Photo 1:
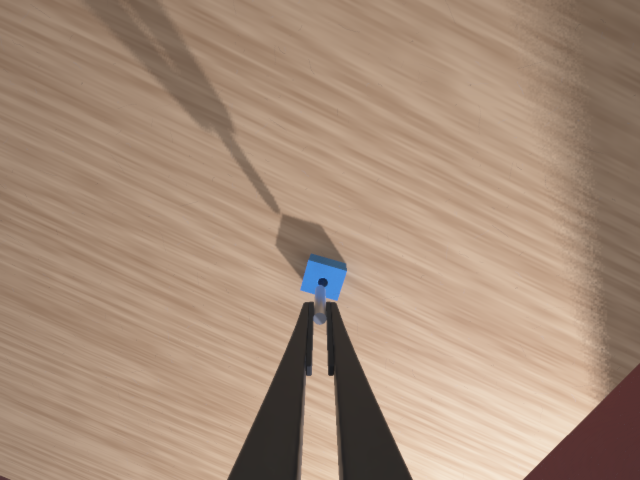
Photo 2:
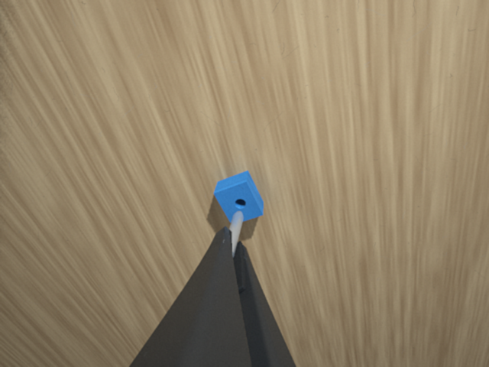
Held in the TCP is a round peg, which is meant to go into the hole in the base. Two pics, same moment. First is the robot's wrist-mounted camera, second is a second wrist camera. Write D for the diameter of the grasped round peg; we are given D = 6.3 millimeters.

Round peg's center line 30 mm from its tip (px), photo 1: (319, 312)
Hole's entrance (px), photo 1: (322, 282)
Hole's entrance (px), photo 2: (240, 203)
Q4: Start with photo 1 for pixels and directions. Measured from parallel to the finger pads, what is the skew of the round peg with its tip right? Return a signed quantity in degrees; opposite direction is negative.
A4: 1
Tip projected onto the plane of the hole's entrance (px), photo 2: (240, 205)
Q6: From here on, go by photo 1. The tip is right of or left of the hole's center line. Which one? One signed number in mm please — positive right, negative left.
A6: -0.9
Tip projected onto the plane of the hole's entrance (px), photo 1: (321, 281)
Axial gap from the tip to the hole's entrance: 9.1 mm
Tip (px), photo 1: (320, 287)
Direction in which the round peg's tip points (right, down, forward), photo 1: [0.01, -0.21, 0.98]
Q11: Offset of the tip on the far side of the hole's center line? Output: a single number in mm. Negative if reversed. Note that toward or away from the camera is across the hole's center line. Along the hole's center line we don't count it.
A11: -0.4
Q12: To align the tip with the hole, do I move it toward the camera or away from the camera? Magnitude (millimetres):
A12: Away, 0.4 mm
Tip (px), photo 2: (239, 213)
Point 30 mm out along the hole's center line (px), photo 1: (319, 305)
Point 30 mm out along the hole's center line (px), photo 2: (235, 235)
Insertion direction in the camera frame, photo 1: [0.08, -0.23, 0.97]
